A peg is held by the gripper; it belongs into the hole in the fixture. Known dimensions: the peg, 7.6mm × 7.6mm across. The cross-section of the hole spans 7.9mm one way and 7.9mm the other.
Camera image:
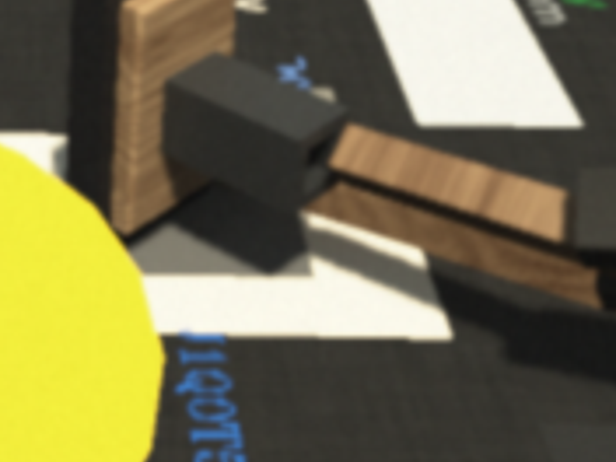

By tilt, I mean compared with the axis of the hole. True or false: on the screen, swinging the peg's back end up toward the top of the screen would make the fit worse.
True
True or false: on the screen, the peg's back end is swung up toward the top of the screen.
True
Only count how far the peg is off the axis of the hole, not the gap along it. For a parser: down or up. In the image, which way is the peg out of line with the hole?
up
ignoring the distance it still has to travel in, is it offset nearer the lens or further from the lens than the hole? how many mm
further from the lens, 3.4 mm
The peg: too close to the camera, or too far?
Too far
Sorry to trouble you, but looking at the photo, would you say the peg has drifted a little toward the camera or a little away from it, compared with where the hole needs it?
away
